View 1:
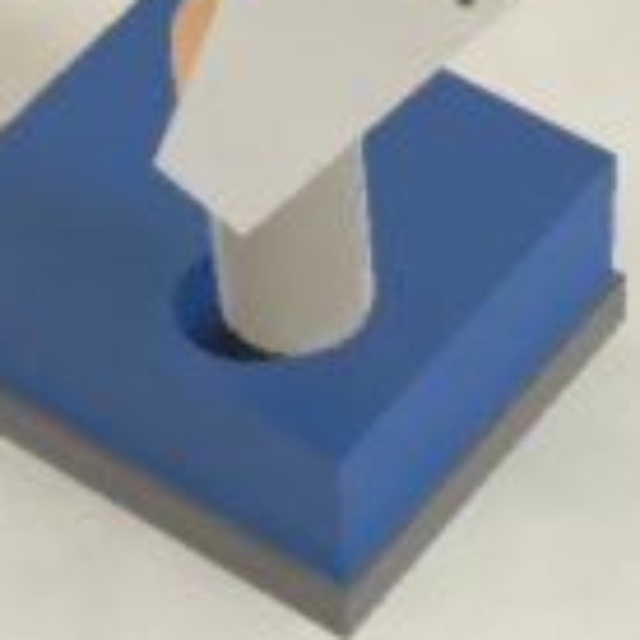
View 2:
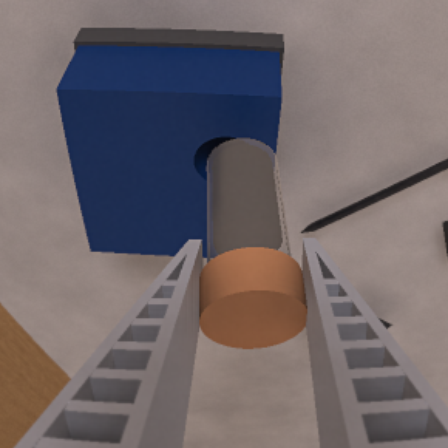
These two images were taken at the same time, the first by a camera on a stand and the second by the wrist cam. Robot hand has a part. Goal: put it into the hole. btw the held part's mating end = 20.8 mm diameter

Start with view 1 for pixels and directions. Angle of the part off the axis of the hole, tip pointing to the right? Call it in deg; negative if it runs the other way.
2.3
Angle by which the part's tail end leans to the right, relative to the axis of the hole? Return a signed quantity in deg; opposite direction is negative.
-2.3
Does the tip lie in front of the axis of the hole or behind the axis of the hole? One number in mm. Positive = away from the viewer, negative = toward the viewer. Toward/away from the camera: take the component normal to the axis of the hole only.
-11.4
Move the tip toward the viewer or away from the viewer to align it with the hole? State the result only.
Away
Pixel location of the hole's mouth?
[249, 302]
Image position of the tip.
[297, 296]
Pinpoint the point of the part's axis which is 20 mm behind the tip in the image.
[287, 204]
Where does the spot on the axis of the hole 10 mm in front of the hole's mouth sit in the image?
[246, 255]
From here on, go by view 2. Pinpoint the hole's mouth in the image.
[226, 162]
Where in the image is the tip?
[242, 163]
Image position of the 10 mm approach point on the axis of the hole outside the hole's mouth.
[225, 183]
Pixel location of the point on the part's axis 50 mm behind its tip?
[253, 306]
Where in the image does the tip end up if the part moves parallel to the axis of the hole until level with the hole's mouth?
[242, 133]
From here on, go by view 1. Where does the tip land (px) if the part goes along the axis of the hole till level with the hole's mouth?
[299, 364]
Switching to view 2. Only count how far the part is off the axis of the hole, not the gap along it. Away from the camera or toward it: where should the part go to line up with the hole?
Away from it
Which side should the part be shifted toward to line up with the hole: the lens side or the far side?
the far side
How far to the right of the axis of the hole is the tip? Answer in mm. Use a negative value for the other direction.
4.8
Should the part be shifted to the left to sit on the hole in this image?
Yes
